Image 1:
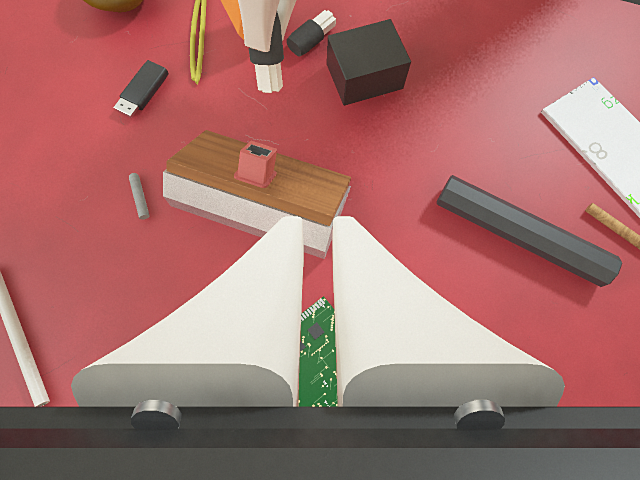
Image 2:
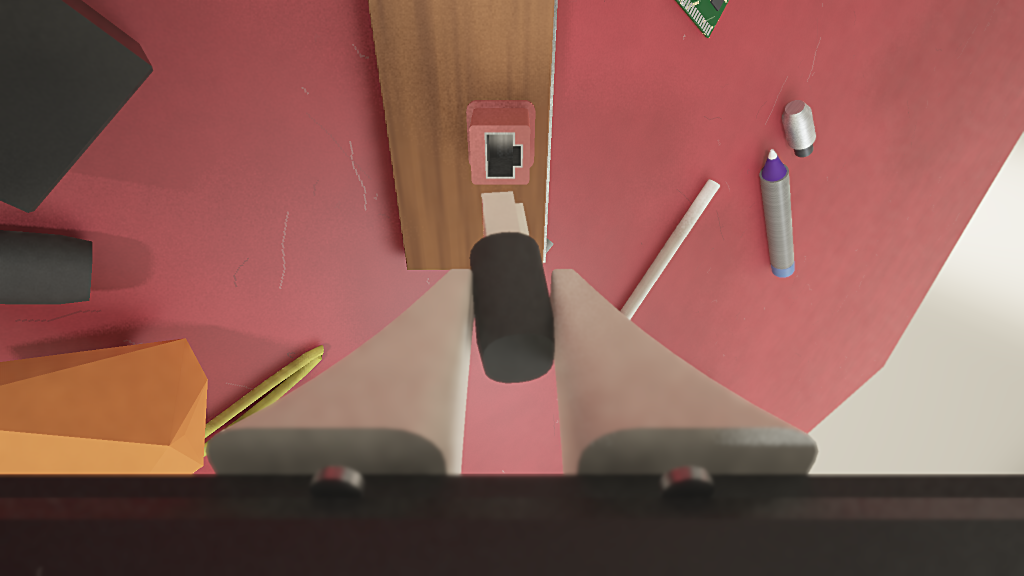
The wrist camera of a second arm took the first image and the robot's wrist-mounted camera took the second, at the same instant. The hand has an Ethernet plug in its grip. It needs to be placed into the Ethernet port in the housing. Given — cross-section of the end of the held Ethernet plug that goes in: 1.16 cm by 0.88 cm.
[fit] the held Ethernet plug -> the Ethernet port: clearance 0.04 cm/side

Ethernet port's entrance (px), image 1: [259, 150]
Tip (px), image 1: [270, 88]
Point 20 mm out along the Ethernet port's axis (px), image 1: [263, 118]
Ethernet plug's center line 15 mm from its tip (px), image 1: [267, 60]
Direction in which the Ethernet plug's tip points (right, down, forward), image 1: [0.05, 0.76, 0.65]
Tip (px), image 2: [497, 212]
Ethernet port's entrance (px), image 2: [500, 156]
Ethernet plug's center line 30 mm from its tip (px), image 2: [513, 321]
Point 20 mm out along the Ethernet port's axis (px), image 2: [498, 185]
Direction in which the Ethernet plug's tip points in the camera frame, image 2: [-0.12, -0.75, 0.65]
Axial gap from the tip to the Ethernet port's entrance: 38 mm
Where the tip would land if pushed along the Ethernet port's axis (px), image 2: [500, 150]
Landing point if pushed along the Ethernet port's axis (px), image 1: [261, 151]

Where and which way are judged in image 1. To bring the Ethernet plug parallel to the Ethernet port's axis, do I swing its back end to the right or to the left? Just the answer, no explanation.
Right

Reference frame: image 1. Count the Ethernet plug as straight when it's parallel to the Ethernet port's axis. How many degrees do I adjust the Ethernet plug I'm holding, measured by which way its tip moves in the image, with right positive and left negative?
-15°

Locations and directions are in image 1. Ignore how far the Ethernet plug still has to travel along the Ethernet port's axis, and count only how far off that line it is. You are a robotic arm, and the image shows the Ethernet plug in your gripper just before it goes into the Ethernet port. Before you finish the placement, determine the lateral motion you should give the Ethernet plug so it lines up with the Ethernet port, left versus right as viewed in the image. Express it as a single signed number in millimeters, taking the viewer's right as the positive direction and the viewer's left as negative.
-2 mm

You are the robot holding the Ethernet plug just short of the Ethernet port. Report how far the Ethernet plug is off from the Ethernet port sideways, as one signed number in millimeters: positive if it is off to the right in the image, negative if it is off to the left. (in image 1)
+2 mm

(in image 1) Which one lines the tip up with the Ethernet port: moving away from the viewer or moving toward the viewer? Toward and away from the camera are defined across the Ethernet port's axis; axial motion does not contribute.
Away

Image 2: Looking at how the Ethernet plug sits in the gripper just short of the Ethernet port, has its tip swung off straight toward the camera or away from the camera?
Its tip has swung 13° toward the camera.

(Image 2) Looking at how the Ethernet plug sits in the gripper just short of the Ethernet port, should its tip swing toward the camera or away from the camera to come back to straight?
Its tip should swing 13° away from the camera.
